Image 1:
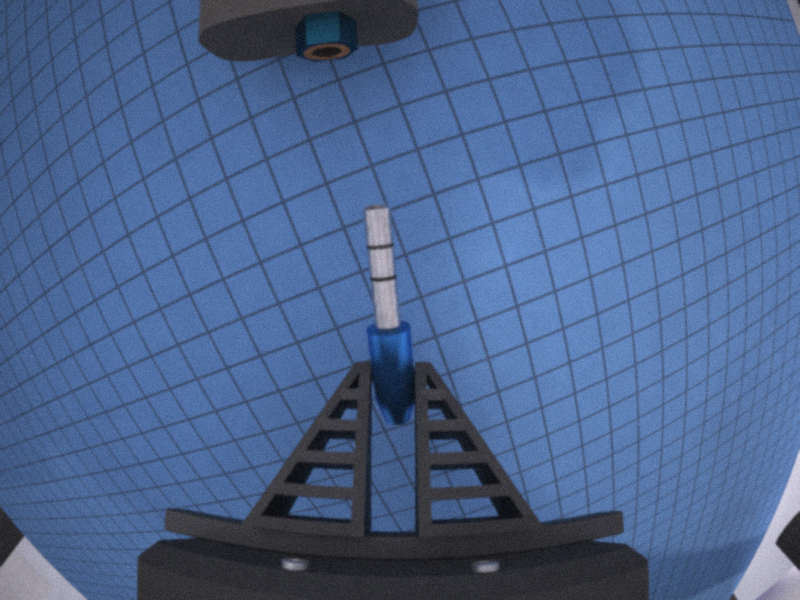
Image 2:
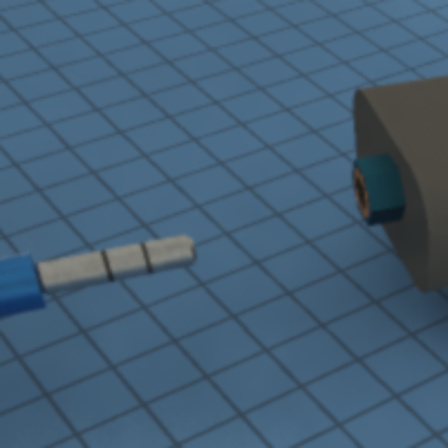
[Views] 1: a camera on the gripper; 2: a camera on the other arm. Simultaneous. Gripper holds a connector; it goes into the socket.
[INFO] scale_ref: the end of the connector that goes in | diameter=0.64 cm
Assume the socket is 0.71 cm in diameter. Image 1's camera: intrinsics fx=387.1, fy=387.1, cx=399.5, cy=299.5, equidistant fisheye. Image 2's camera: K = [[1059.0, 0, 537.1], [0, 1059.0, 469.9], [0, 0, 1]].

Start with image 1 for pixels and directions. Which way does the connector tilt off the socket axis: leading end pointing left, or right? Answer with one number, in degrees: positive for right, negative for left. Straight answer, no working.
-1
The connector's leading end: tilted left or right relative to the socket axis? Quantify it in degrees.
1° left
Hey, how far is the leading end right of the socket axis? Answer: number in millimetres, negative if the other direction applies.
9.0
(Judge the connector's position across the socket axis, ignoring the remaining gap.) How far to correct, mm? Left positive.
9.0 mm
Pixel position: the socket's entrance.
(326,52)
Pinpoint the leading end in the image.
(376,204)
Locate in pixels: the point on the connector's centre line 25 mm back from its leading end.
(386,308)
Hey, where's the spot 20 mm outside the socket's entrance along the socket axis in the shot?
(331,131)
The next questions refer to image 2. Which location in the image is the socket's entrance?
(361,193)
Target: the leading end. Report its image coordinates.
(194,248)
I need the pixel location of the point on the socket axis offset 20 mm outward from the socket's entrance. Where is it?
(270,209)
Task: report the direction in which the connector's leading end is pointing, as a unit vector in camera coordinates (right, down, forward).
[0.91, -0.27, 0.33]
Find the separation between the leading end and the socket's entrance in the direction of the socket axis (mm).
38.0
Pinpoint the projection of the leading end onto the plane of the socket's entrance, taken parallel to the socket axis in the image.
(373,214)
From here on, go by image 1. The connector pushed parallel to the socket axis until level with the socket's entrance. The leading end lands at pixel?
(365,47)
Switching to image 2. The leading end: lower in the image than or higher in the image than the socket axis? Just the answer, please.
Lower
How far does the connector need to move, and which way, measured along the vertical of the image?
4.9 mm toward the top
